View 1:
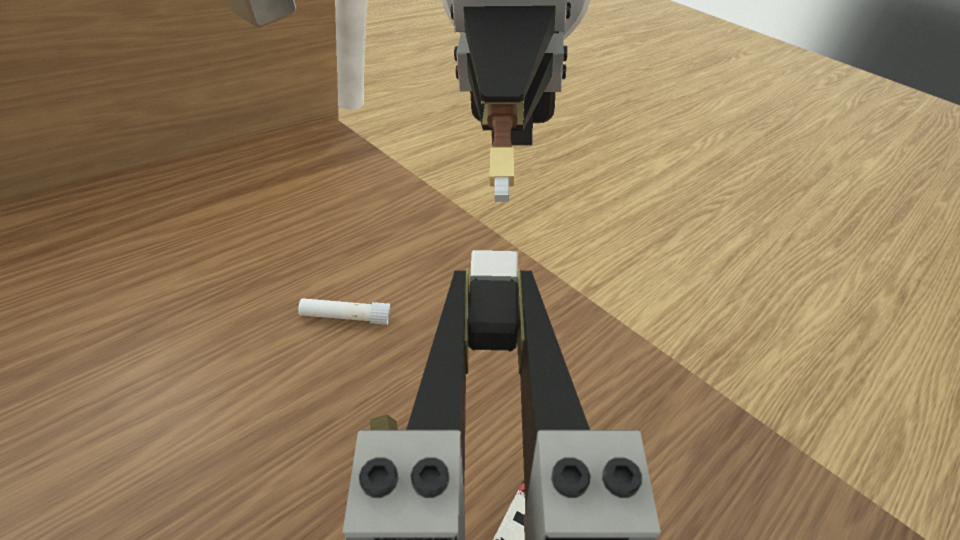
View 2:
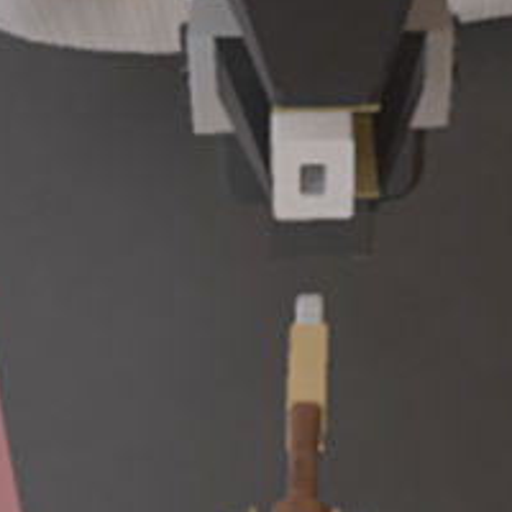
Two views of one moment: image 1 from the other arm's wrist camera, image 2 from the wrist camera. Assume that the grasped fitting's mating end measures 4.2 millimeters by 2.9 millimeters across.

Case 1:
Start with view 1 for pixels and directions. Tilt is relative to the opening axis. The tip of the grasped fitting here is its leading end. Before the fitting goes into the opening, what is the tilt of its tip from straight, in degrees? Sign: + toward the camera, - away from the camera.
-2°

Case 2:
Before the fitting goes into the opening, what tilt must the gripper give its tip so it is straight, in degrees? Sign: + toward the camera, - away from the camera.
+2°

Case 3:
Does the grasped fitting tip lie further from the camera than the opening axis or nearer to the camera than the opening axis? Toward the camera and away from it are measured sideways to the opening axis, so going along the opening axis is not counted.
nearer

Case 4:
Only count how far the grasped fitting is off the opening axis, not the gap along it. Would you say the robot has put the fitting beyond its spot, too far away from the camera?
No
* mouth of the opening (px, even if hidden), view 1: (494, 264)
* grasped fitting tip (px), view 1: (501, 198)
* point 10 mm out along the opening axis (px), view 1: (494, 237)
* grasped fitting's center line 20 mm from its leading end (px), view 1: (502, 153)
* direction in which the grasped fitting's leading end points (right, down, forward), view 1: [-0.03, 0.76, -0.64]
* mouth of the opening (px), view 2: (313, 180)
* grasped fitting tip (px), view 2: (309, 309)
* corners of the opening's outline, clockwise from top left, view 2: (299, 164), (326, 163), (326, 195), (299, 196)
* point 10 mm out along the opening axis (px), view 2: (314, 224)
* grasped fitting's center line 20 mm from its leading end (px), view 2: (305, 421)
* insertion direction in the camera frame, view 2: [0.01, -0.72, 0.69]
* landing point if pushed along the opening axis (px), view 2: (307, 191)
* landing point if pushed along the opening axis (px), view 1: (500, 262)
